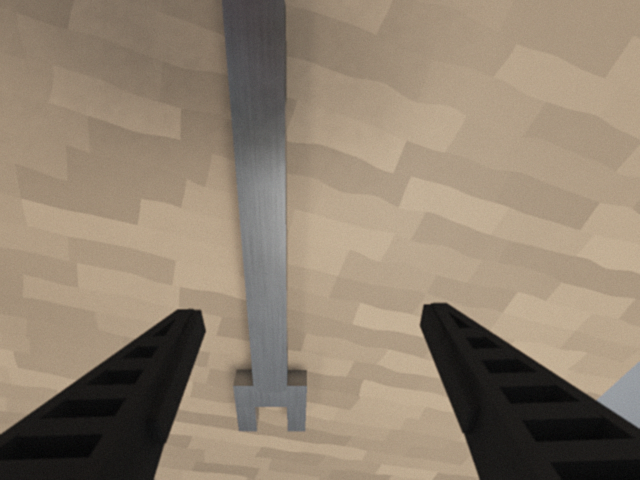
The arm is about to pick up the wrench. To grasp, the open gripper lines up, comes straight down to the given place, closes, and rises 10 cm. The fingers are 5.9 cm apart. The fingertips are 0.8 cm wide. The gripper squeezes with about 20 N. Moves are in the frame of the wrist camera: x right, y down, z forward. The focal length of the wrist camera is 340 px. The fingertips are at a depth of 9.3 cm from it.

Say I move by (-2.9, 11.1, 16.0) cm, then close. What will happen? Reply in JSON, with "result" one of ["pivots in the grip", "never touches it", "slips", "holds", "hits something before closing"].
{"result": "pivots in the grip"}

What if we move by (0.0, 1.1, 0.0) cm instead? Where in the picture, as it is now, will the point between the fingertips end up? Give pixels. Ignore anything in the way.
(313, 357)

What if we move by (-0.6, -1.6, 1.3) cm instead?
(293, 257)

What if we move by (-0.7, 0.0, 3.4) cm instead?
(297, 296)

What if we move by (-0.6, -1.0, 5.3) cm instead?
(302, 265)
